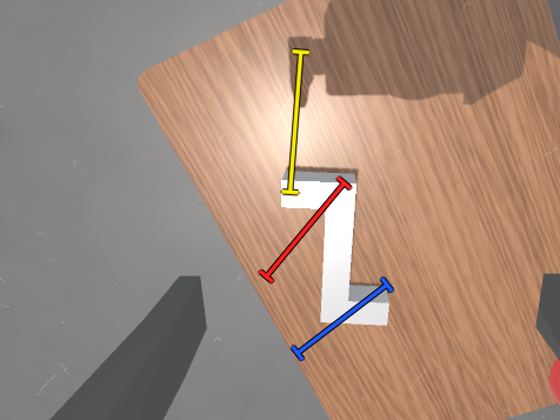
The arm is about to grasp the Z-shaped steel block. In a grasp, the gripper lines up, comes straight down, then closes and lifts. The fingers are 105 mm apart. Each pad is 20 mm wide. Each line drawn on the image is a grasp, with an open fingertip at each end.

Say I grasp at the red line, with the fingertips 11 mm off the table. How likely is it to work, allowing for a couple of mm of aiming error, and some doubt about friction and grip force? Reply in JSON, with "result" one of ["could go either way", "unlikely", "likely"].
{"result": "unlikely"}
